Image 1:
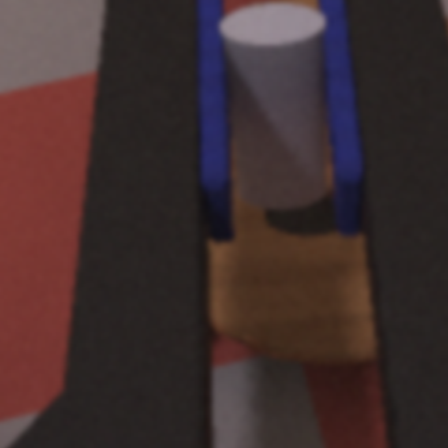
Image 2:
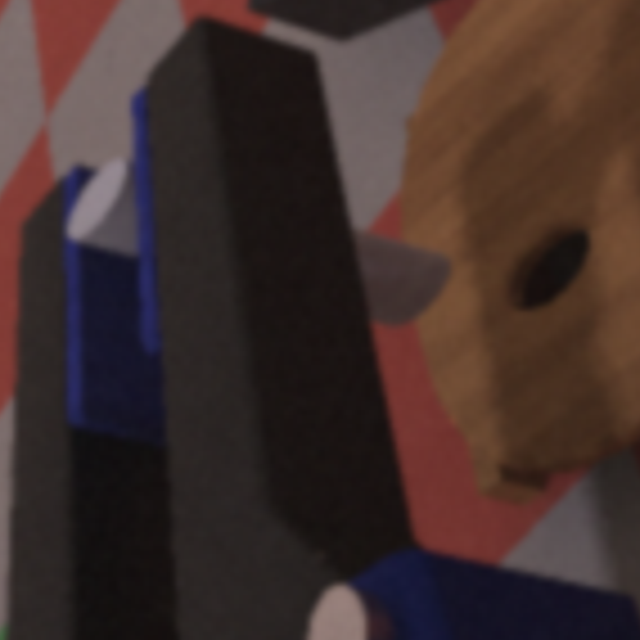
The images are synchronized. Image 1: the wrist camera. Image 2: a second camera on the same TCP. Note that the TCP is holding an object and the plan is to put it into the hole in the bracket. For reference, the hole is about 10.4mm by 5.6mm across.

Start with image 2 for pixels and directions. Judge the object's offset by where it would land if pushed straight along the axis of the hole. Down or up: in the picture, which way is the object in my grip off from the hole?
down
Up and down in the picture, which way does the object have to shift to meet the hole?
Up
